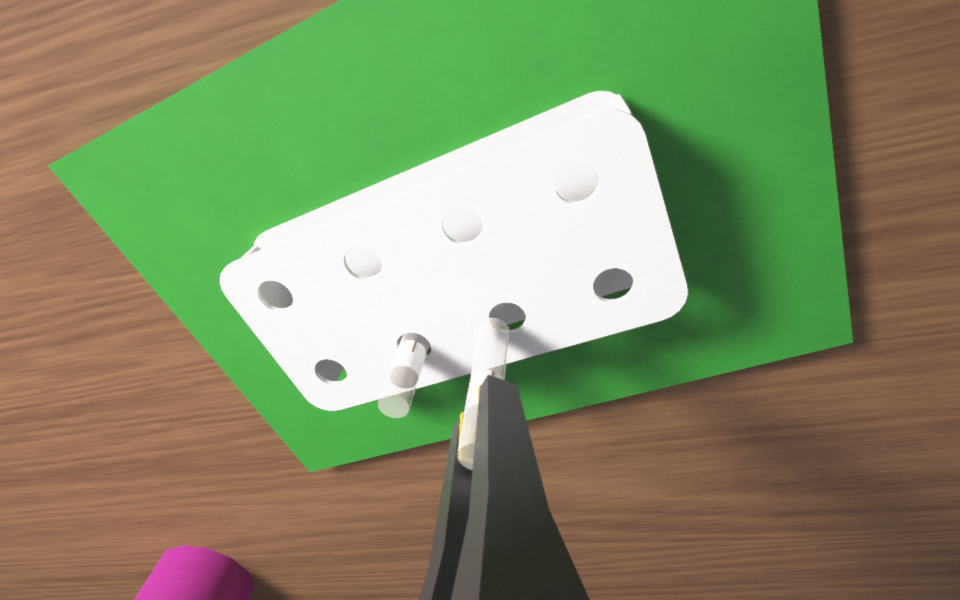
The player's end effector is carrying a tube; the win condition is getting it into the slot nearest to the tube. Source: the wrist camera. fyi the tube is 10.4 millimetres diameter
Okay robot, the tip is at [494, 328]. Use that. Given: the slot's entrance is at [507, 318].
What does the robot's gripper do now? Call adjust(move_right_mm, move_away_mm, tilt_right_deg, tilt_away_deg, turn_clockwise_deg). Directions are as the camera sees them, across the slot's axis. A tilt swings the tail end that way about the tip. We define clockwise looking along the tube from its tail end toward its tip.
adjust(4.1, -3.2, 0, 0, 0)
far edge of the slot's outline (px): [505, 333]
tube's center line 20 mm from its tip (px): [489, 365]
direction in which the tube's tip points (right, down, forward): [0.11, -0.53, 0.84]
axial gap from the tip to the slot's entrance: 2.8 mm
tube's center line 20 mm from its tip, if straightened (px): [489, 365]
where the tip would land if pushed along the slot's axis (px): [494, 324]
